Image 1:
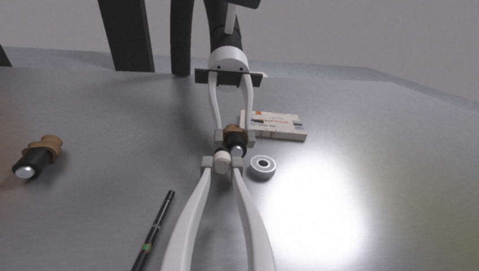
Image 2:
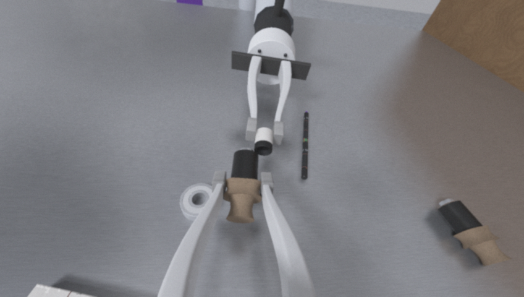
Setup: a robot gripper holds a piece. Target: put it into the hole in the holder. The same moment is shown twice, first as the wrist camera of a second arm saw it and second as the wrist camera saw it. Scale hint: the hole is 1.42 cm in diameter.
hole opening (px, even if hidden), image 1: (222, 154)
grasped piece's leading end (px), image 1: (236, 153)
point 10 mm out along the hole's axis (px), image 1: (222, 149)
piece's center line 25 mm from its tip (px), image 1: (234, 143)
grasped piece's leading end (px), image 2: (246, 151)
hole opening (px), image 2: (263, 151)
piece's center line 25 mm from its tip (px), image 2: (244, 175)
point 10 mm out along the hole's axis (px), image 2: (262, 159)
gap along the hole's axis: 2.6 mm
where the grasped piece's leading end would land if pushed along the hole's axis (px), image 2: (246, 148)
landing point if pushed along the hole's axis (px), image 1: (237, 154)
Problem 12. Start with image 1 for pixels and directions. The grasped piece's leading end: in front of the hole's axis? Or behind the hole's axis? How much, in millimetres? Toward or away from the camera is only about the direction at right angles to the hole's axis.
behind, 1.3 mm
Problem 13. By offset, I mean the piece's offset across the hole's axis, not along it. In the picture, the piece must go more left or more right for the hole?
More left
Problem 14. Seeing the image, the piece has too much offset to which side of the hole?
The right
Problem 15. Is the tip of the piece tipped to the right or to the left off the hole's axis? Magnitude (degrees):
right, 2 deg
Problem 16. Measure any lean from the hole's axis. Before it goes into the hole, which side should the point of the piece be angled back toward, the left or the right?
It should be angled back toward the left.
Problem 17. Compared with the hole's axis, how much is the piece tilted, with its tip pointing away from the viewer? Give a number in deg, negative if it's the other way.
-1
